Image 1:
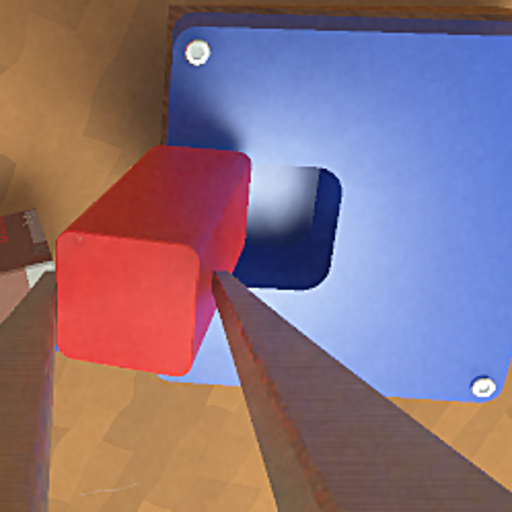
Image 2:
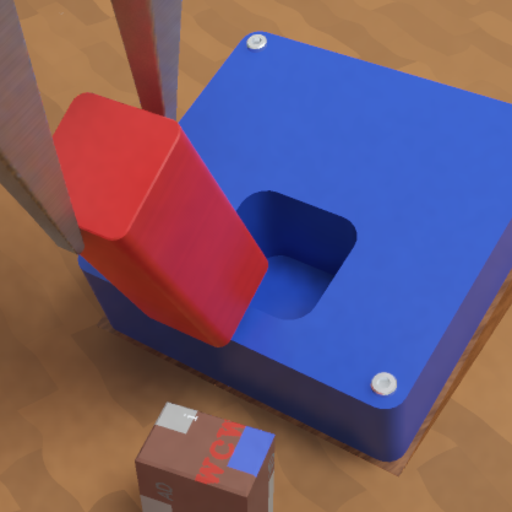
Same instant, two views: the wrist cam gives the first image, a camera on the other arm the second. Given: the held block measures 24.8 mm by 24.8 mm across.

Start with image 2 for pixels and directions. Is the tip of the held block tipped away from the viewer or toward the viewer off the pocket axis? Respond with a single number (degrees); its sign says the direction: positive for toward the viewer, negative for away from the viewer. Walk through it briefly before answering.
Tip at (205, 287)
50 mm back along its center line: (125, 194)
If it were straight, that would be at (158, 149)
The difference has a component of 29.7 px toward the viewer
At about 3.88 px/mm, that's 29.7 / 3.88 = 7.7 mm
Its rear end leans asin(7.7 / 50) = 9° that way, so its tip points away from the viewer
So: -9

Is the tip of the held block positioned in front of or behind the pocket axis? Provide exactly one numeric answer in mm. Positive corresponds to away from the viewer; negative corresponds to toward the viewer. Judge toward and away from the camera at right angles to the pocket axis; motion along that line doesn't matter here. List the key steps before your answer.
Image 2: tip at (205, 287), pocket at (276, 252)
Image 1: tip at (196, 198), pocket at (268, 229)
Let g be the gap along the axis, d the offset away from image 2's camera, and s the offset to the right in image 2
s ≈ -19.0 mm
In image 2 it looks -4.5 mm out along the axis: 0.58 g + 0.81 d + 0.06 s = -4.5
In image 1 it looks -14.0 mm across the axis (right is positive): 0.93 d + 0.37 s = -14.0
Solving: g = 4.7 mm, d = -7.5 mm
So: -7.5

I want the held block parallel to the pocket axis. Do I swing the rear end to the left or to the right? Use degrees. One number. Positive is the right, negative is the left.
10

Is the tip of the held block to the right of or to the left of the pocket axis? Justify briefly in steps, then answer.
Tip at (205, 287), pocket at (276, 252)
Gap along the axis ≈ 4.6 mm
Pushed straight in, it lands at (209, 297)
Its miss has a component of 77.2 px to the left
Scale that way ≈ 4.07 px/mm
Offset = 77.2 / 4.07 = 19.0 mm
So: left
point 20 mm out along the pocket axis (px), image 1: (278, 260)
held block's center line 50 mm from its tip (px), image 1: (142, 276)
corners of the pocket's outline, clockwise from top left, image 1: (208, 162), (346, 168), (326, 292), (197, 284)
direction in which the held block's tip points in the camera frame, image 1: [0.32, -0.38, 0.87]
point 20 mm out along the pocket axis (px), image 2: (266, 202)
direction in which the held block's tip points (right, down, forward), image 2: [0.35, 0.29, 0.89]
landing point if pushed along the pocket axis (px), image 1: (195, 192)

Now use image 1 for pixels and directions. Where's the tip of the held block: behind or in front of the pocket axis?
in front

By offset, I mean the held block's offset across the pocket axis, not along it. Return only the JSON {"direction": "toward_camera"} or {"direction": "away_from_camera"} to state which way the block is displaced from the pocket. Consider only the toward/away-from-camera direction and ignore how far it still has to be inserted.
{"direction": "toward_camera"}

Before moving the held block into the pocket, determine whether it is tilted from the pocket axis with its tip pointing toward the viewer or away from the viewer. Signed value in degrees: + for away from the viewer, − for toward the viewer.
4
